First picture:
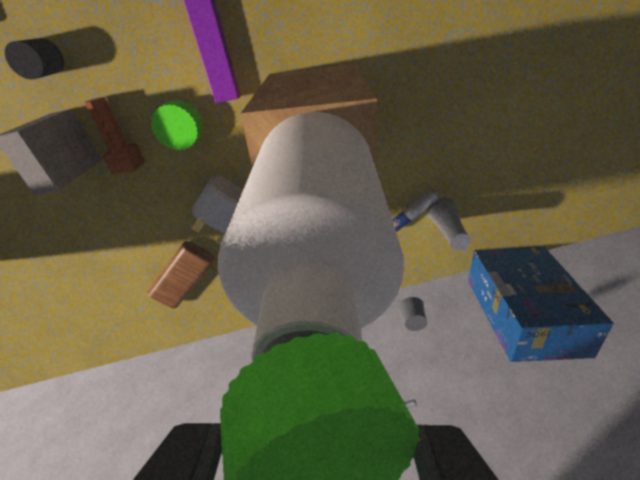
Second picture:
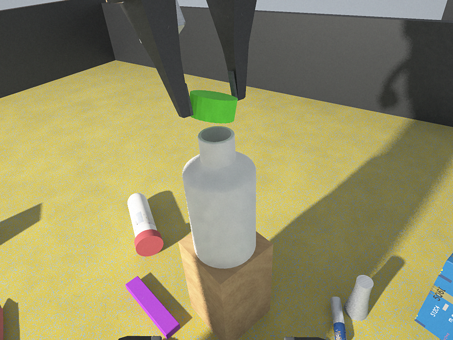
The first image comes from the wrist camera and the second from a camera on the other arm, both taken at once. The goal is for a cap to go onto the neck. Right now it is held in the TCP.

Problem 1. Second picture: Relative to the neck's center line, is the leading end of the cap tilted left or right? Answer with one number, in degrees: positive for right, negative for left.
-13

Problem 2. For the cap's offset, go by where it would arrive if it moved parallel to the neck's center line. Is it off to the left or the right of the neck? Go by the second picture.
left

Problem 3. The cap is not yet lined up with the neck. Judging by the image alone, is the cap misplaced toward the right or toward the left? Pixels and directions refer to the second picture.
Toward the left

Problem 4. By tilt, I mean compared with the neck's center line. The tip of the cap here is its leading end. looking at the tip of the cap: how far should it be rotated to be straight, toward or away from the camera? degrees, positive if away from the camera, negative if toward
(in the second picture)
+12°

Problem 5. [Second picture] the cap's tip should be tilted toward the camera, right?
no

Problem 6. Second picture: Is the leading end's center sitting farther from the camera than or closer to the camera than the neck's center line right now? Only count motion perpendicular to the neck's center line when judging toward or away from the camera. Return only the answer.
farther

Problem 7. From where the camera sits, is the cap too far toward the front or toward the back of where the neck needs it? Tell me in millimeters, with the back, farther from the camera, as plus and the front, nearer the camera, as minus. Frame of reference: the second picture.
+4 mm
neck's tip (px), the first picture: (307, 362)
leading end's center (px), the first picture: (306, 396)
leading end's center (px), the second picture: (211, 116)
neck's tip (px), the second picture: (216, 134)
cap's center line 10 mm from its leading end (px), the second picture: (213, 101)
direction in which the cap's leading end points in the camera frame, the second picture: [-0.15, 0.91, 0.38]
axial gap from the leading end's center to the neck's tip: 11 mm
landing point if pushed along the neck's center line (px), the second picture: (212, 131)
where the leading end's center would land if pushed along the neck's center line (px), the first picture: (308, 347)
